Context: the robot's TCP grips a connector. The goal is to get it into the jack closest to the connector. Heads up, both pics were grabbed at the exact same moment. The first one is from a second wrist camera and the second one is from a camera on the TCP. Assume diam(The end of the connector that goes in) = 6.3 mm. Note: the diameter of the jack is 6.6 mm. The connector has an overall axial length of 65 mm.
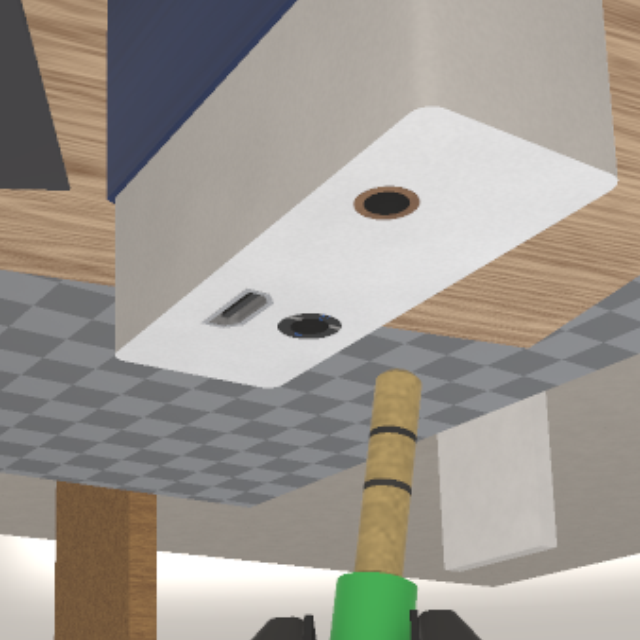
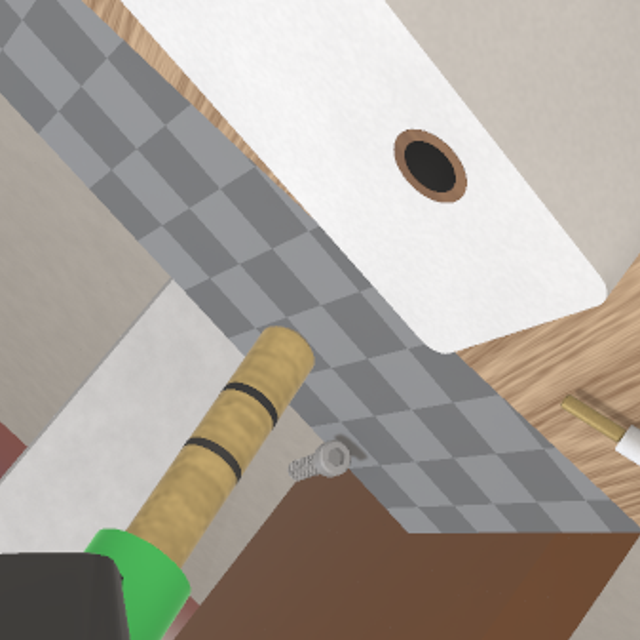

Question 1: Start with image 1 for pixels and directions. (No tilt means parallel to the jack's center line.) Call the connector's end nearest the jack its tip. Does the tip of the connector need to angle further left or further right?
Further left
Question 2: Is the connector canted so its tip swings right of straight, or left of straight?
Right
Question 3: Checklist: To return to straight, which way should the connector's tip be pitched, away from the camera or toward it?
The tip should be pitched 8° toward the camera.
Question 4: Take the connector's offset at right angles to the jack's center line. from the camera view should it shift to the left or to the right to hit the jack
to the left
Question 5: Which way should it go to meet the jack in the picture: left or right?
Left
